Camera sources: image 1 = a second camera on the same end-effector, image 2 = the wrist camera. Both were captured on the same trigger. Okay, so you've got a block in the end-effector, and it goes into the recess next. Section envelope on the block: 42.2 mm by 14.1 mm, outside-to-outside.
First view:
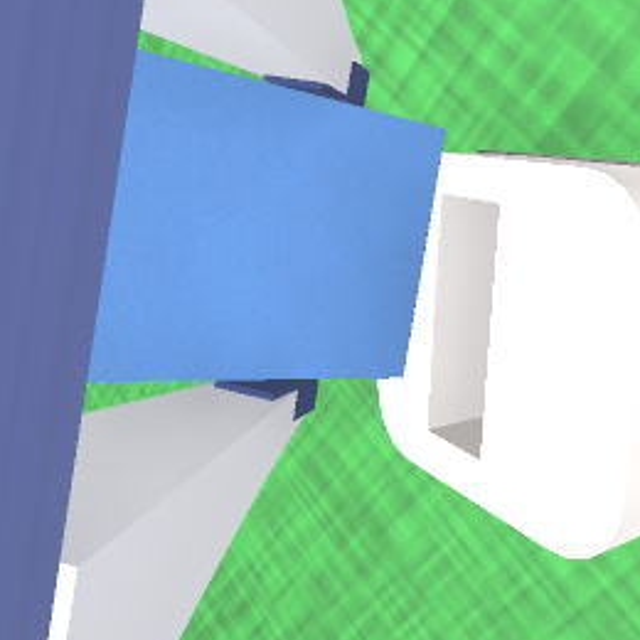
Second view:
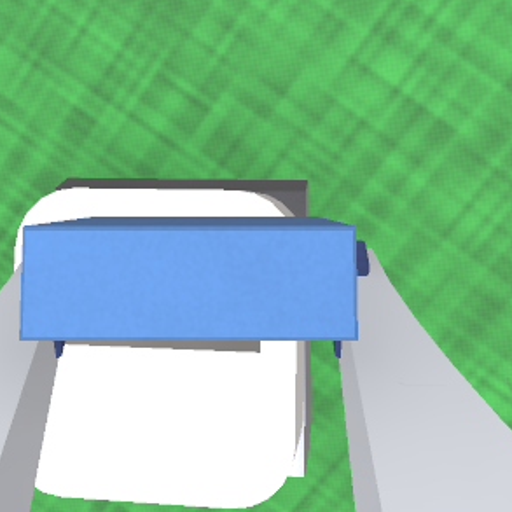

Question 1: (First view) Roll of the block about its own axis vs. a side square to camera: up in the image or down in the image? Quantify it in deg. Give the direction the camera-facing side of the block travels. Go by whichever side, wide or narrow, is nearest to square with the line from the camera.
down, 4°
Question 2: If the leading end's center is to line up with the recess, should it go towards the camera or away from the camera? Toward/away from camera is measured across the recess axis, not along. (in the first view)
towards
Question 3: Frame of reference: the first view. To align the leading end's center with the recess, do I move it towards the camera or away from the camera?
towards
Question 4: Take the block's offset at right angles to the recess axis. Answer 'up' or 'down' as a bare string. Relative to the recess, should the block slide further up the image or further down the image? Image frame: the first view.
down
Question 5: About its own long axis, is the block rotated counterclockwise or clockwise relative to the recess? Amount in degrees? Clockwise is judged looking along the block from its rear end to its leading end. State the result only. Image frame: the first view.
counterclockwise, 1°
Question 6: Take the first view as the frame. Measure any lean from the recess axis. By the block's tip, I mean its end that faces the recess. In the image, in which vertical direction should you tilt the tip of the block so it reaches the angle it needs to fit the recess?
Up
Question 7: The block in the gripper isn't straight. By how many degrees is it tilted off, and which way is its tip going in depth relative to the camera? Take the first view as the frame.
3°, tip away from the camera
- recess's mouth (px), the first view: [460, 324]
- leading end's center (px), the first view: [401, 248]
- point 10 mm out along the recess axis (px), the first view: [413, 331]
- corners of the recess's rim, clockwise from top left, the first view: [441, 193], [500, 203], [480, 460], [426, 430]
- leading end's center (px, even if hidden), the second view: [205, 253]
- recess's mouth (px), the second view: [152, 309]
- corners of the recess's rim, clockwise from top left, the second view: [49, 268], [261, 274], [260, 352], [46, 343]
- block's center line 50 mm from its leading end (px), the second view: [191, 278]
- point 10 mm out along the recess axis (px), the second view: [139, 316]
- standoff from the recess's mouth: 5 mm
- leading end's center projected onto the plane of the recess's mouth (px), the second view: [210, 252]
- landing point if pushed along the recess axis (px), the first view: [424, 247]
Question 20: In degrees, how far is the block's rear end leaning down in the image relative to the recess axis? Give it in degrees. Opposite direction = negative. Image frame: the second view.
0
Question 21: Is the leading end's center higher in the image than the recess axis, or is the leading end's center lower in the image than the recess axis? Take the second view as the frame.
higher
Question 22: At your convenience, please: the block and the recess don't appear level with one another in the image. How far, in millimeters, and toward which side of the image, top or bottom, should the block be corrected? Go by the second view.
Toward the bottom, 11 mm
